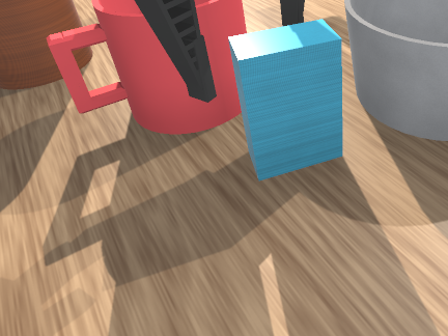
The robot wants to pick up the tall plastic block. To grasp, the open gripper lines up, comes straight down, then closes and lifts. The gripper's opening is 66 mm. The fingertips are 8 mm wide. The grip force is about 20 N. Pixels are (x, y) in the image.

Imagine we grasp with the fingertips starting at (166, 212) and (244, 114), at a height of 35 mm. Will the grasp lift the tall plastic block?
No.
